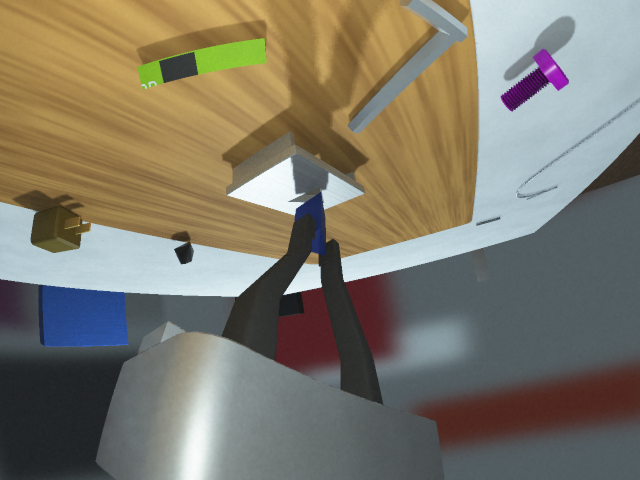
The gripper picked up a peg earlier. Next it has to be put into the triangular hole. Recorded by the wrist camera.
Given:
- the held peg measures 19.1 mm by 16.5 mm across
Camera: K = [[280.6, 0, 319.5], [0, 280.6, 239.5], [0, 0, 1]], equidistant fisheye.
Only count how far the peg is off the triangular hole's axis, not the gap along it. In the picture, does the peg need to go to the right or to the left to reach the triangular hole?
It needs to go to the left.
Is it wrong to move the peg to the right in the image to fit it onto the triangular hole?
Yes
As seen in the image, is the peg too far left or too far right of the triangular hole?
Too far right
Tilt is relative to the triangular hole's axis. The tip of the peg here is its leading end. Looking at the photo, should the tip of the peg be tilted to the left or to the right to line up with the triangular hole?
To the left.
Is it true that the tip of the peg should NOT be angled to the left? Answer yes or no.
no
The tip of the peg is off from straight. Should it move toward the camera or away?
toward
